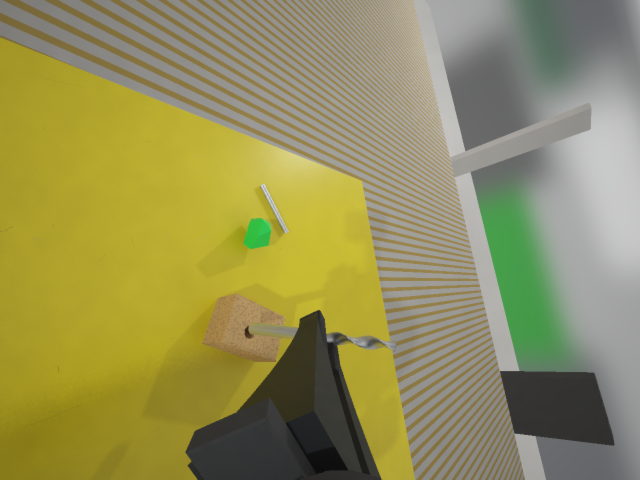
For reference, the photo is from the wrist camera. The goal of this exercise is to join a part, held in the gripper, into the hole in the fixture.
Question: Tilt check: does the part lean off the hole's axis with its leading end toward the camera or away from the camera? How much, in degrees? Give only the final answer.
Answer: 19° toward

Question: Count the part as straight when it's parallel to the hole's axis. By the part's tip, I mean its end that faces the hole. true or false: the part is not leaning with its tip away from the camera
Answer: true

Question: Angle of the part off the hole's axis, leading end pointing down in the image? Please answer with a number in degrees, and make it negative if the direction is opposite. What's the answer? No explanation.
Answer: -11

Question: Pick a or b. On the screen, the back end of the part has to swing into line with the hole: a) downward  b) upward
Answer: b

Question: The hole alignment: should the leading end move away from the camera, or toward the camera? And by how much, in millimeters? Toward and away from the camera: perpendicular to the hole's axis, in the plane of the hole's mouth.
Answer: 8.0 mm away

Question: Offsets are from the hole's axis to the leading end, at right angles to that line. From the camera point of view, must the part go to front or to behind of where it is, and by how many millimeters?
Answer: To behind, 8.0 mm

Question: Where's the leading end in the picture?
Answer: (251, 328)

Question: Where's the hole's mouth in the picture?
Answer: (249, 332)

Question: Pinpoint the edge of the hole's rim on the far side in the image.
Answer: (254, 331)

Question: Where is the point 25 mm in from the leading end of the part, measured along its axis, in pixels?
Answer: (288, 332)

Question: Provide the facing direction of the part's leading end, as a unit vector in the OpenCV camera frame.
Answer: [-0.93, 0.00, 0.38]

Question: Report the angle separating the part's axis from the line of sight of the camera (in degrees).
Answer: 57

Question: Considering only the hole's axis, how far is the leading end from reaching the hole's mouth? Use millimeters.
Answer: 11.9 mm

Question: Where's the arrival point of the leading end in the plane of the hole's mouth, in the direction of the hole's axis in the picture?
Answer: (239, 329)

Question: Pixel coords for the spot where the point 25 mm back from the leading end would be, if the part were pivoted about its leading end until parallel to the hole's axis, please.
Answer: (279, 325)
